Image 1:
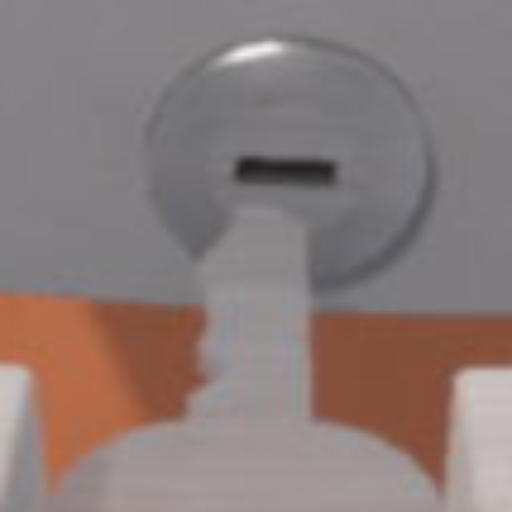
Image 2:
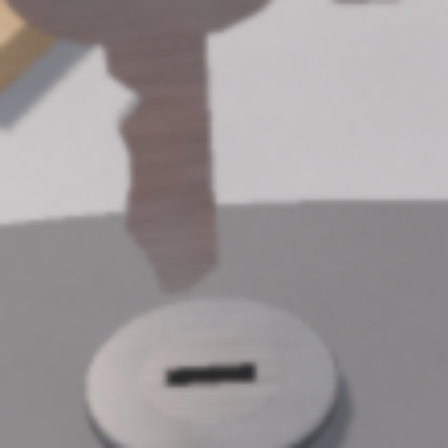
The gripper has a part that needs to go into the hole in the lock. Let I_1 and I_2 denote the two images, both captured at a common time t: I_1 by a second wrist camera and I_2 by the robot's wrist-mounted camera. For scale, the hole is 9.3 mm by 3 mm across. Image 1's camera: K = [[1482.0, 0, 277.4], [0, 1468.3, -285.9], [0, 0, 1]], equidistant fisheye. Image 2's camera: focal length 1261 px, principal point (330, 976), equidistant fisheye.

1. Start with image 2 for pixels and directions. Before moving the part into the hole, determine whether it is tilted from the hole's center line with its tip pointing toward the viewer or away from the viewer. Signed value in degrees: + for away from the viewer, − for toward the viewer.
0
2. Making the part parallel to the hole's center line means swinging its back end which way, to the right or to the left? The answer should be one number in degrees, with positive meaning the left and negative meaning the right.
0
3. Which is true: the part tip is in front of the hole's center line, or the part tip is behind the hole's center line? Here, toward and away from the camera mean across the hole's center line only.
Behind
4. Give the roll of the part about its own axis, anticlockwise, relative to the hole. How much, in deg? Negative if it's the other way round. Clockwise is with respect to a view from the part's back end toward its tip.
+3
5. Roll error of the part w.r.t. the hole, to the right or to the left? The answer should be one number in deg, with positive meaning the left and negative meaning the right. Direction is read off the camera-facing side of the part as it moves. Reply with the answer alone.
-3
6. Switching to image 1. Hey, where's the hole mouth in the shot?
(286, 171)
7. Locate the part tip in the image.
(253, 215)
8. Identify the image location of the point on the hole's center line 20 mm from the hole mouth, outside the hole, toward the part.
(287, 298)
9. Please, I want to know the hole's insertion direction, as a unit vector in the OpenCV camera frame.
[0.00, -0.24, 0.97]
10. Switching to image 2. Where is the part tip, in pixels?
(174, 285)
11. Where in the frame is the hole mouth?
(210, 375)
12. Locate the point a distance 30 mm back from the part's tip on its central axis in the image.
(152, 21)
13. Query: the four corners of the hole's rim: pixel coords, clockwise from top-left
(165, 368), (255, 363), (256, 382), (165, 387)
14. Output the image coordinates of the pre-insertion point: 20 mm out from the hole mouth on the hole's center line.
(200, 223)
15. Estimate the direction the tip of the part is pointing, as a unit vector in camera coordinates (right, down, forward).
[-0.02, 0.34, 0.94]
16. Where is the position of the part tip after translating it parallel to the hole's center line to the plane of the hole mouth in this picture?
(181, 364)
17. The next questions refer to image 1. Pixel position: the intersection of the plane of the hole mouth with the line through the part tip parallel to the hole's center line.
(255, 151)
